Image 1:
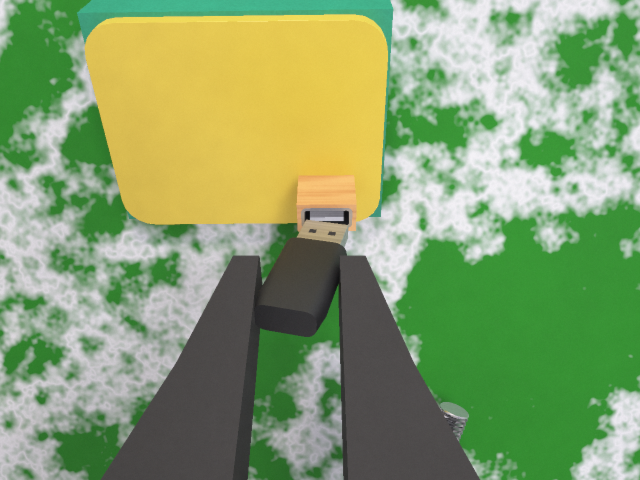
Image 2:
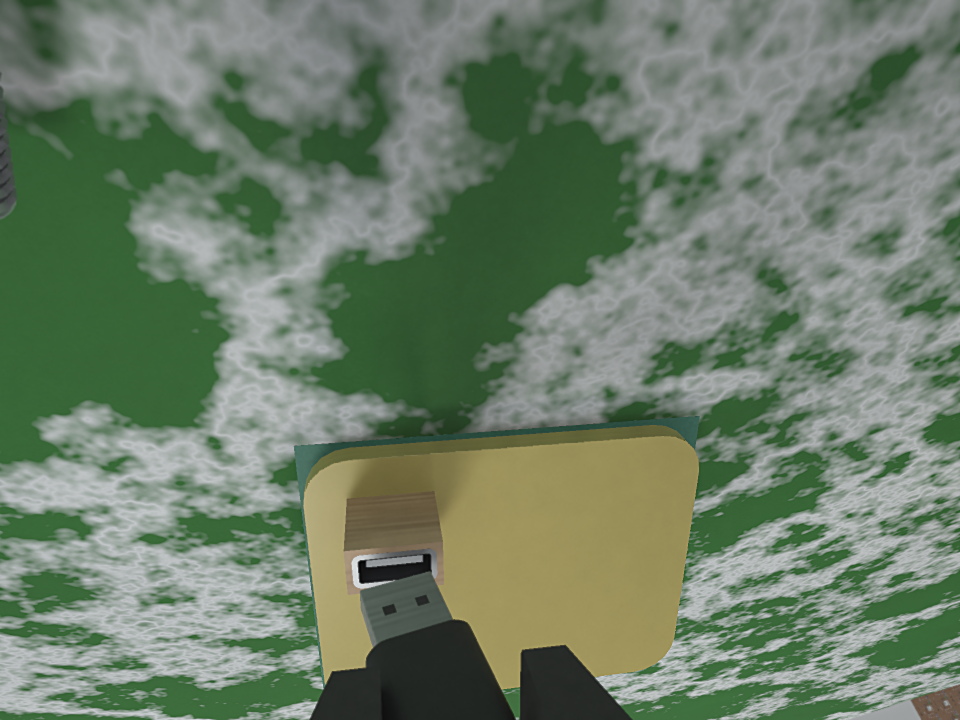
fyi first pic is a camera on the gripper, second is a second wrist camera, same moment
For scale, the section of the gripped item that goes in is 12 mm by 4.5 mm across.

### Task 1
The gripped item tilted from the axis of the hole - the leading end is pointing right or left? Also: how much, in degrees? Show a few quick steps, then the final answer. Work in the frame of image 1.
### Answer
Leading end at [327, 228]
30 mm back along its center line: [297, 292]
If it were straight, that would be at [328, 303]
The difference has a component of 30.2 px left
At about 4.28 px/mm, that's 30.2 / 4.28 = 7.1 mm
Its back end leans asin(7.1 / 30) = 14° that way, so its leading end points right
Final answer: 14° right
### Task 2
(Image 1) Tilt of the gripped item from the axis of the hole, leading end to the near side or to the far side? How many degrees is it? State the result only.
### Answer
5° to the far side
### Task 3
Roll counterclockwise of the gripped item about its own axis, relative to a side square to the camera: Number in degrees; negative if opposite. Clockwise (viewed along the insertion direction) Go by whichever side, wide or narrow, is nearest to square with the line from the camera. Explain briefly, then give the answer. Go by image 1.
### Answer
Across its leading end, its midline runs from [305, 226] to [348, 231]
Square to the camera, that would run from [307, 219] to [346, 238]
So it's rolled about 20° counterclockwise
Final answer: 20
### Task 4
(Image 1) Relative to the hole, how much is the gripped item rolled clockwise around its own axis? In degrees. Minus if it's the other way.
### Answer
1
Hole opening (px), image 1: [326, 218]
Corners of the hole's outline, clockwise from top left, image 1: [304, 211], [349, 210], [348, 225], [304, 225]
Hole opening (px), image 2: [395, 568]
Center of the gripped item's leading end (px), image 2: [396, 589]
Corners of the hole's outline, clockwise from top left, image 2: [357, 560], [431, 552], [431, 576], [359, 584]
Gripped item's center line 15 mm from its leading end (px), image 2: [424, 663]
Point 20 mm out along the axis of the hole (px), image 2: [400, 660]
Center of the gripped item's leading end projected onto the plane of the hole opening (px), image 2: [394, 568]
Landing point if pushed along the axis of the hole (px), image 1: [326, 218]
